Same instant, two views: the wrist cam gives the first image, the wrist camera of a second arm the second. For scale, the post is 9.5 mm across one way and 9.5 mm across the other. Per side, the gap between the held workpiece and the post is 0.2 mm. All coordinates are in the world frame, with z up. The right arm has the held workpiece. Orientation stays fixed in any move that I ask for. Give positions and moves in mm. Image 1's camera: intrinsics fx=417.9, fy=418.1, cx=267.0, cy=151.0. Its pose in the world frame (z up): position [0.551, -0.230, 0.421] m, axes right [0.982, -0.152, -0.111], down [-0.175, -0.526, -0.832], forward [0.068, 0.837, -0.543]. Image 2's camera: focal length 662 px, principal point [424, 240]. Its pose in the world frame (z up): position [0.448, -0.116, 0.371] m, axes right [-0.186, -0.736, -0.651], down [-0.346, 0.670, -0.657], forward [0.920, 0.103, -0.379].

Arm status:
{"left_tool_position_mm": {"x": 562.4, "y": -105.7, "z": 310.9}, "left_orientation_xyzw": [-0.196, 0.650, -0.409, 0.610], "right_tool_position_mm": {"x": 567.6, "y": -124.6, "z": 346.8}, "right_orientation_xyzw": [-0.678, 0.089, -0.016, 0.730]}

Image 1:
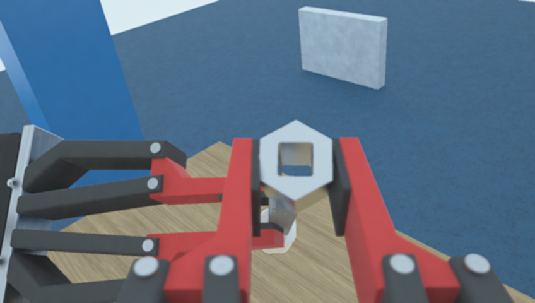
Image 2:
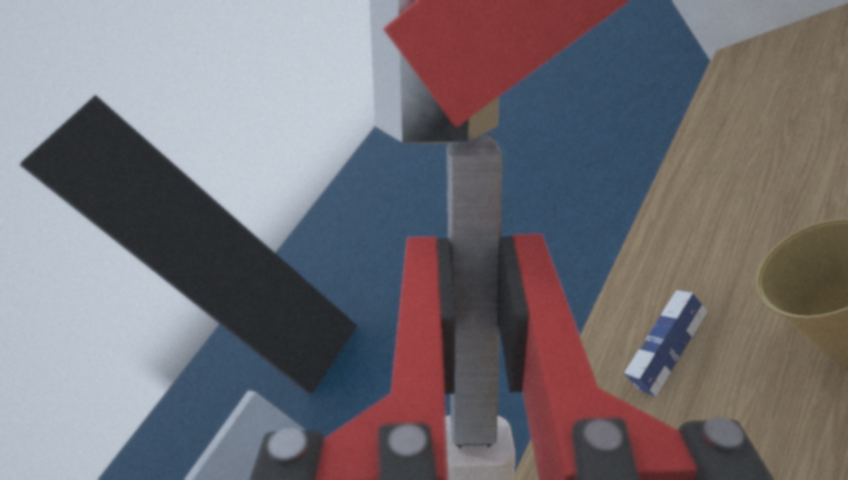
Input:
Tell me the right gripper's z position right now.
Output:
346.8 mm
